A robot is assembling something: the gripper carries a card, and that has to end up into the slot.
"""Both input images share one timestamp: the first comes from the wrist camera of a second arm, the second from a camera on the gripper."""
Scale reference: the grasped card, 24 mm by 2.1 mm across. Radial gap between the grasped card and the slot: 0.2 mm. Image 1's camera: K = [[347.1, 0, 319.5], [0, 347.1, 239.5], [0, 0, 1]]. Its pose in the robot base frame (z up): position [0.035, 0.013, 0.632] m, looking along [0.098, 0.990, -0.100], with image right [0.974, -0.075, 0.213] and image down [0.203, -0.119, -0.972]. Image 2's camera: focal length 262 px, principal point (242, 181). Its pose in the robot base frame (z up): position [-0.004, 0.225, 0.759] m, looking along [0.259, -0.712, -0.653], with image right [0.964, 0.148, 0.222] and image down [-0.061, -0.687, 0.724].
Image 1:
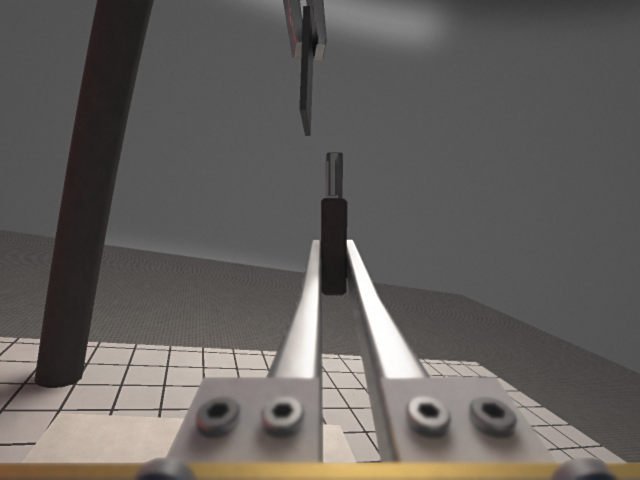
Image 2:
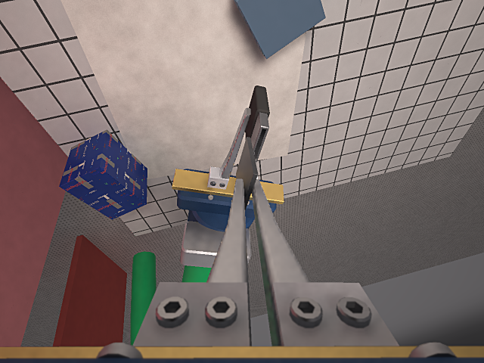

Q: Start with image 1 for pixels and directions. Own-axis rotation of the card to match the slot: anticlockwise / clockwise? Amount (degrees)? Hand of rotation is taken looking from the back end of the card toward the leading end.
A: 2° anticlockwise
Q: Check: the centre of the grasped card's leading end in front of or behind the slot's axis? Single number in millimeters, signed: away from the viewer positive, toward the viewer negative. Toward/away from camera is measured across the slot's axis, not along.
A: -0.3
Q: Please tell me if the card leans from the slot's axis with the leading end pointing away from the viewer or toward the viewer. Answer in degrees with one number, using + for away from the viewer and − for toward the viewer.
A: -9
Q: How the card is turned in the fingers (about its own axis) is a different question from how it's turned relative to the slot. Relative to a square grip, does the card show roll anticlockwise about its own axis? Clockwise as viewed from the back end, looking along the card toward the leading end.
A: No
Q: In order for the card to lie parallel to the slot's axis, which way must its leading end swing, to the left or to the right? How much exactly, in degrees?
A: 2° right
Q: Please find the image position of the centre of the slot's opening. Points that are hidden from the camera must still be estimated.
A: (333, 157)
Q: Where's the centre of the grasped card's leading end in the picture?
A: (305, 124)
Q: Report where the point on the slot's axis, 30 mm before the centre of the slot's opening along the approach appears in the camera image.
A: (333, 63)
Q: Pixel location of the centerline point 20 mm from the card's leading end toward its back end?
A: (307, 65)
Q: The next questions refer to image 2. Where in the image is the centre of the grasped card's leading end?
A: (242, 156)
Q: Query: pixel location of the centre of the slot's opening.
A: (258, 146)
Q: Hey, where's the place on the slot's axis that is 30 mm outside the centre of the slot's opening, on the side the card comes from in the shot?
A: (261, 184)
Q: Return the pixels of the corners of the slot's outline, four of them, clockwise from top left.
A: (262, 128), (266, 129), (254, 161), (251, 161)
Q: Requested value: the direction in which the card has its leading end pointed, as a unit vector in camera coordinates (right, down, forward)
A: [-0.08, -0.62, 0.78]
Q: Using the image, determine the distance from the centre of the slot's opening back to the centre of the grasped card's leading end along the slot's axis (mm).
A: 10.6
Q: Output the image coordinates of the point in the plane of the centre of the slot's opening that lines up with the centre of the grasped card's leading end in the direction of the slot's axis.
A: (242, 143)
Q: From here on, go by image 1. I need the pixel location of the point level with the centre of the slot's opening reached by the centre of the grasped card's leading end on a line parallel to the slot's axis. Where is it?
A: (305, 157)
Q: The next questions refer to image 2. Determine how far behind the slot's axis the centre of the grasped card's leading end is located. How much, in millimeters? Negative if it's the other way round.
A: -2.3
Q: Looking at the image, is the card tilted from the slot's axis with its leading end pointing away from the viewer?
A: Yes
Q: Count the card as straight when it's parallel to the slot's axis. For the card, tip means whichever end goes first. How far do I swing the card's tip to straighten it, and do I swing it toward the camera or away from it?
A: 8°, toward the camera
